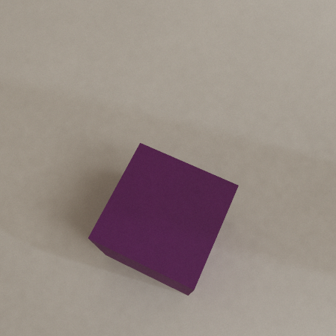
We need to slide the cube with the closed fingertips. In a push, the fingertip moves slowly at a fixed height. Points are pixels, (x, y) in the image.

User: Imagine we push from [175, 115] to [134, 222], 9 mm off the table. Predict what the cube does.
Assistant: It slides, and turns counterclockwise by about 50° (seen from above).
